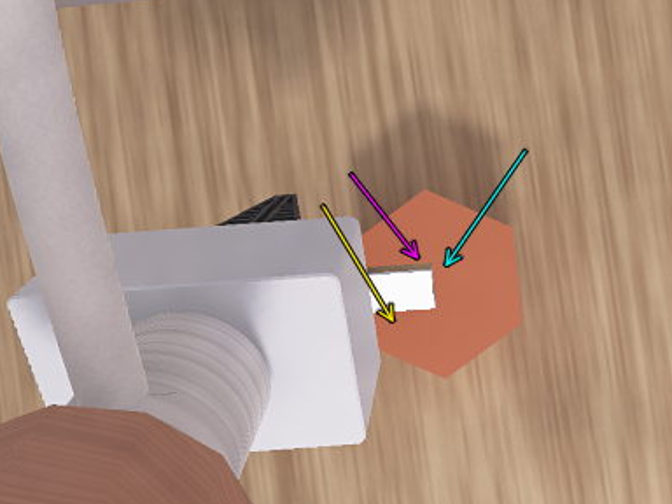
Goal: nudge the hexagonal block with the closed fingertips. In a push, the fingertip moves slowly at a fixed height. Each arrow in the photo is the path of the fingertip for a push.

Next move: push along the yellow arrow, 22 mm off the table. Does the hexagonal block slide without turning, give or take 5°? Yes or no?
No
